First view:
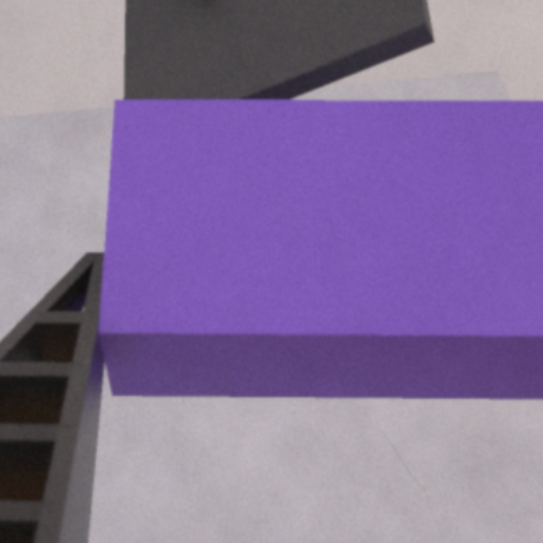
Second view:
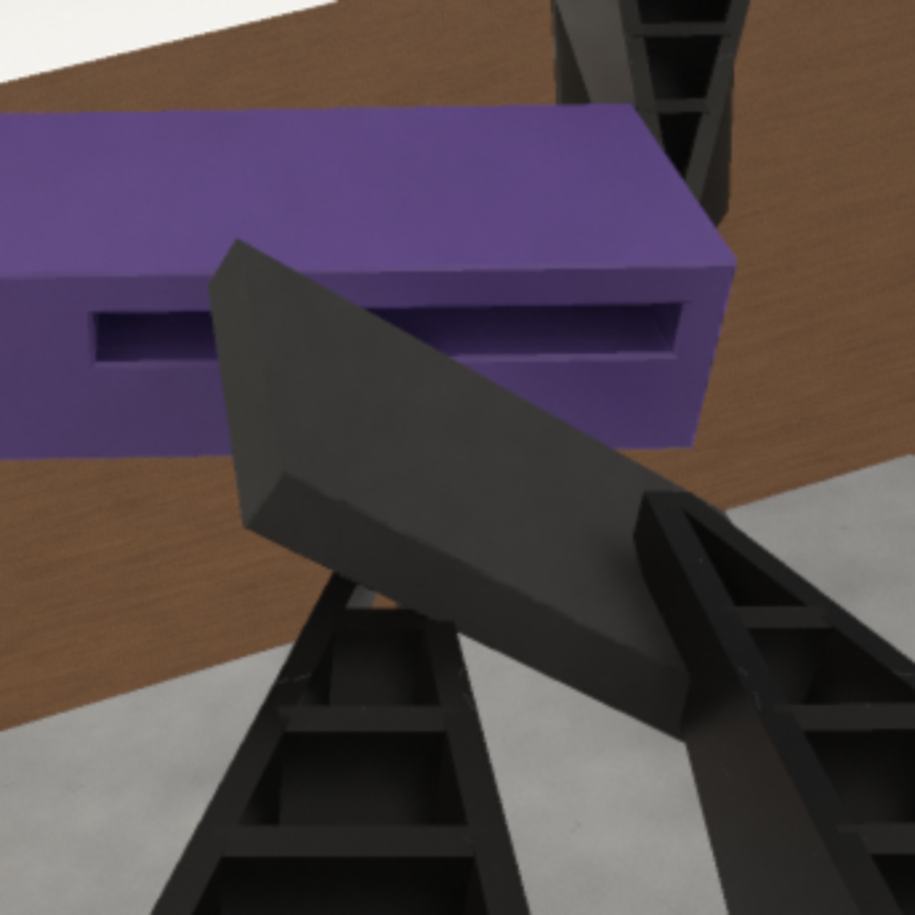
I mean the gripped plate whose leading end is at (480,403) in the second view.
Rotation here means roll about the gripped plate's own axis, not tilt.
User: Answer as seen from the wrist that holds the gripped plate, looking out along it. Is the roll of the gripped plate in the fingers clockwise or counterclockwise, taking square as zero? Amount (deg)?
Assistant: 31 deg clockwise

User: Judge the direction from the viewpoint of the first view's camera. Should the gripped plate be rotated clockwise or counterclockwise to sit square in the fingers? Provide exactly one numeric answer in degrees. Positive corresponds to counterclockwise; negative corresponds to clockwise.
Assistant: -31

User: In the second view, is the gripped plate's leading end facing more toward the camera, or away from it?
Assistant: away
